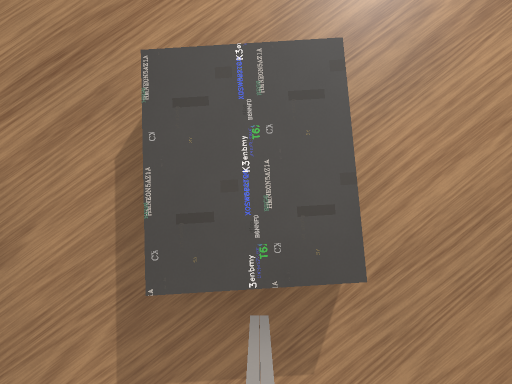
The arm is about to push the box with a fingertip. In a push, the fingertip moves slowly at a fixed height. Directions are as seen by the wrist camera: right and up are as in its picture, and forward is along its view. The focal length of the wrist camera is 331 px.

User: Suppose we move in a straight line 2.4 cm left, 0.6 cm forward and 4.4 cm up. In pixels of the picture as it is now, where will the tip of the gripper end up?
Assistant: (202, 232)

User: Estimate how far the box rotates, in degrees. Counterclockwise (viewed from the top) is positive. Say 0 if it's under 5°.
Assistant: -18

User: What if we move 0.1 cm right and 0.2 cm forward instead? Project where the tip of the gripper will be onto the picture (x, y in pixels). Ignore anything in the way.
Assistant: (261, 340)

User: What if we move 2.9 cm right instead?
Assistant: (330, 343)
